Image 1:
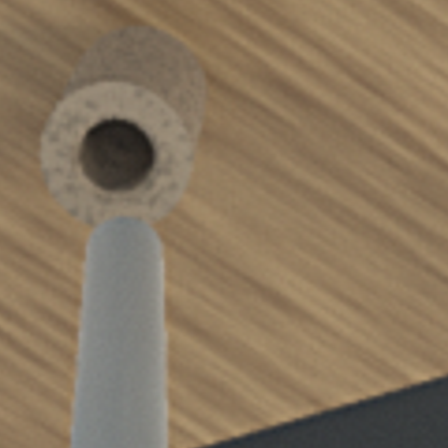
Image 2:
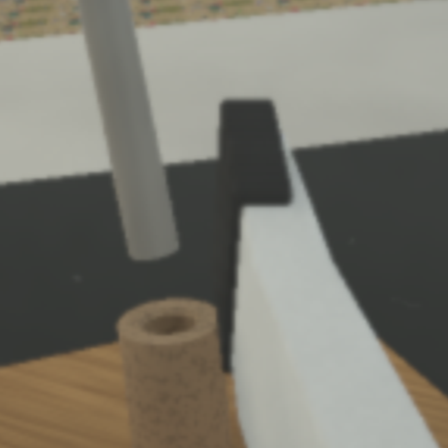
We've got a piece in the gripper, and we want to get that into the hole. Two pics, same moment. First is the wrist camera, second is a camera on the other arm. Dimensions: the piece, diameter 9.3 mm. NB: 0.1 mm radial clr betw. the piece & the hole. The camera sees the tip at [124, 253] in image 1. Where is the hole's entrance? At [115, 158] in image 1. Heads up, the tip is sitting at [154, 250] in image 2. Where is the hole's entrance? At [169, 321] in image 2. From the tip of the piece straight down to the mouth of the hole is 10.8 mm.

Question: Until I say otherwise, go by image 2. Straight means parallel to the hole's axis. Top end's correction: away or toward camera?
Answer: toward
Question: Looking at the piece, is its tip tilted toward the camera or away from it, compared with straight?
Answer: toward
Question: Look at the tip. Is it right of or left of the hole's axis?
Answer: Left
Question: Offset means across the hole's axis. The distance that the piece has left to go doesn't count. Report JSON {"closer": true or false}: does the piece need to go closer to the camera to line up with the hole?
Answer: {"closer": true}
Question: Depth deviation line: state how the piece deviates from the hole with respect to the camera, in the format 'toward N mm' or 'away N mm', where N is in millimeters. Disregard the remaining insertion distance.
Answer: away 8.4 mm
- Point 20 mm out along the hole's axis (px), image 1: [95, 212]
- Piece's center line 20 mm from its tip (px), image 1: [122, 325]
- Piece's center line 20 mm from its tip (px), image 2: [133, 148]
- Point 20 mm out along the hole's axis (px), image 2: [159, 219]
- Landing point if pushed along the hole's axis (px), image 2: [159, 302]
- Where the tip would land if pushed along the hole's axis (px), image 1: [133, 222]
